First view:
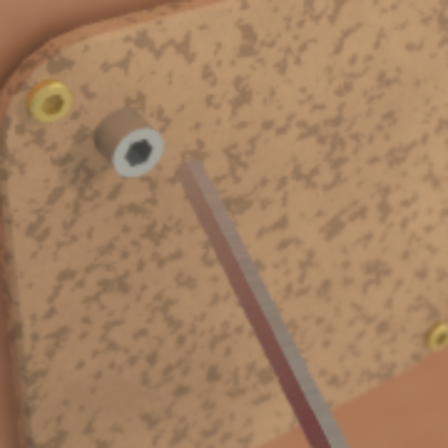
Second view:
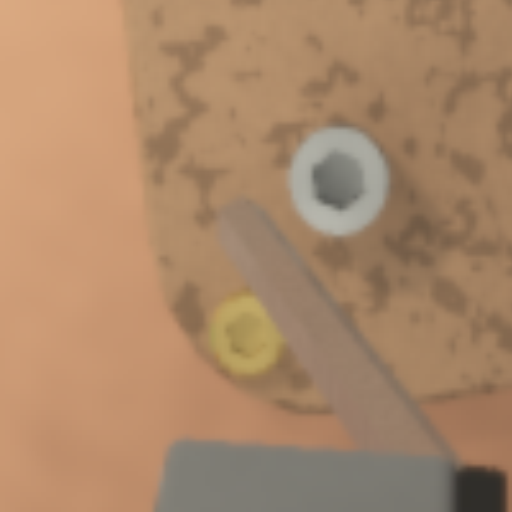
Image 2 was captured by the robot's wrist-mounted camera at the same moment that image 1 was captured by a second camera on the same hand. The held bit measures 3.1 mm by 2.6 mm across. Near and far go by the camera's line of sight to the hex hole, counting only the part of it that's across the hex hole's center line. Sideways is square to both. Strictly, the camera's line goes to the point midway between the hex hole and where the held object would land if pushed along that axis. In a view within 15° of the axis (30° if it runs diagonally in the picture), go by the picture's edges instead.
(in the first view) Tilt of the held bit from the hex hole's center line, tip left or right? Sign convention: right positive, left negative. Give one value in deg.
14
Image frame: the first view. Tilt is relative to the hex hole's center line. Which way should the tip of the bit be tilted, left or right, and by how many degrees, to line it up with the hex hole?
Left, 14 degrees
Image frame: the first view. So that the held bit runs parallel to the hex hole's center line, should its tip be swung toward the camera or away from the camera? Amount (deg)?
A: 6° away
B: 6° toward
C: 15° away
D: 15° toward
A
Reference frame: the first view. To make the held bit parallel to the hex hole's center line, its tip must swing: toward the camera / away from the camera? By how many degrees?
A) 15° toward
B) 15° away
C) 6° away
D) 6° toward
C
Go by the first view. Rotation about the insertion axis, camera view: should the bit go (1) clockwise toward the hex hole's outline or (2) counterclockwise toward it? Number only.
2
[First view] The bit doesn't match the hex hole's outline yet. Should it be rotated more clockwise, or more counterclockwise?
It should be rotated more counterclockwise.
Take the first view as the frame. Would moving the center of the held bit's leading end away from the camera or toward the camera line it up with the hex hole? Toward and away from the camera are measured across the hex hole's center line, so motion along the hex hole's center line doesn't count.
away
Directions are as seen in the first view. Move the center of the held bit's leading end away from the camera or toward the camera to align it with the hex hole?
away
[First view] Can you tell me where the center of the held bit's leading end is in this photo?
[188, 168]
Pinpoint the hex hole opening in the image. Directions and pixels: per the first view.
[138, 153]
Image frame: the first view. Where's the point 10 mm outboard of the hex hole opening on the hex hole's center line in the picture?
[185, 200]
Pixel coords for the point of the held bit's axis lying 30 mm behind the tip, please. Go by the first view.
[316, 420]
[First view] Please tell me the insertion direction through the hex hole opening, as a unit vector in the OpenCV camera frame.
[-0.61, -0.42, 0.67]
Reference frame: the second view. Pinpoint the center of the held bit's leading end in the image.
[240, 223]
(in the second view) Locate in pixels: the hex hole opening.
[338, 180]
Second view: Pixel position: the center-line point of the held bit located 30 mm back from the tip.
[350, 374]
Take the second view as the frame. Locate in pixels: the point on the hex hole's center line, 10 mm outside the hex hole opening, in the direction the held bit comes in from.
[331, 196]
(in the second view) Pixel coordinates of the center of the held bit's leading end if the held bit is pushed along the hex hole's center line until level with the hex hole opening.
[254, 203]
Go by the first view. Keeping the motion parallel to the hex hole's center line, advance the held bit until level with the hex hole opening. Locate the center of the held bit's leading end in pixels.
[133, 113]
